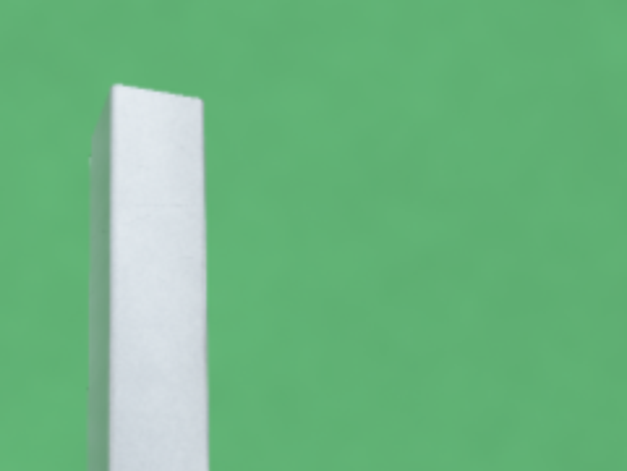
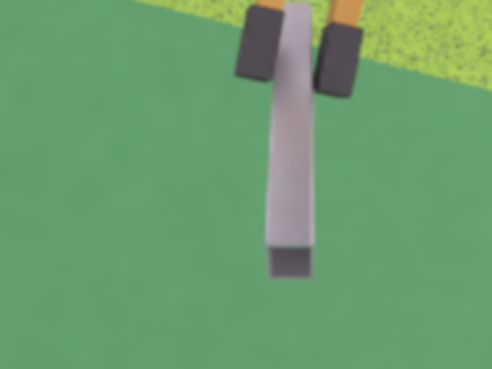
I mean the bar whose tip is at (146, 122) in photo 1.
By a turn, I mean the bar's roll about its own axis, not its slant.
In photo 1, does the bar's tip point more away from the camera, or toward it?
Away
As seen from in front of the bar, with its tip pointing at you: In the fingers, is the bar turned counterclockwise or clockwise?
Counterclockwise
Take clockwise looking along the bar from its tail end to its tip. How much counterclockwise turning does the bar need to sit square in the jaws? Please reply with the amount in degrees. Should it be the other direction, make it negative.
15
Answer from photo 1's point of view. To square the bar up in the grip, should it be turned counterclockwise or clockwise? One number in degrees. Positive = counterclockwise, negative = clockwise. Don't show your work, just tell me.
15
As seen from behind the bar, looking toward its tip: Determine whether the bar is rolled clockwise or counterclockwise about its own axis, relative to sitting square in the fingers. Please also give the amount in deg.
15 degrees clockwise
